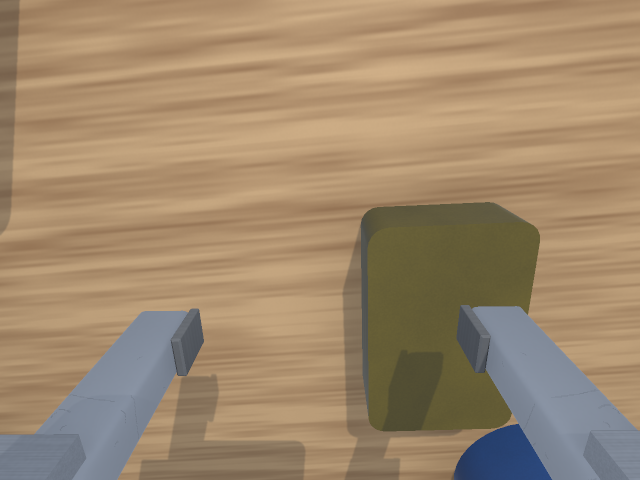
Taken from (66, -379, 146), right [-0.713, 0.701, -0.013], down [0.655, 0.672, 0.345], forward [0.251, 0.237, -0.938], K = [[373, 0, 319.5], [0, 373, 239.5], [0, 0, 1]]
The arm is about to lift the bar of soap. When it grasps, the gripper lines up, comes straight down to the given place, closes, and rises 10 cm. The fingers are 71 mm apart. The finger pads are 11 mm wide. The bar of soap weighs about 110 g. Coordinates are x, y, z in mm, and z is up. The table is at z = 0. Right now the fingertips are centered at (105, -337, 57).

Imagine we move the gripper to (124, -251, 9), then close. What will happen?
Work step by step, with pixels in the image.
Open fingertips: (349, 404) and (503, 403)
Their height above the table: 9 mm
Way in: clear.
The fingers overlap it by 18 mm from their tips.
They only catch its edge, so the first finger pushes it aside.
Answer: A finger catches its edge, and pushes it aside.

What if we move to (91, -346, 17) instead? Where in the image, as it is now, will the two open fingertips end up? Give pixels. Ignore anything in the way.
(240, 225) and (437, 221)

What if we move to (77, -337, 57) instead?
(269, 261) and (544, 256)
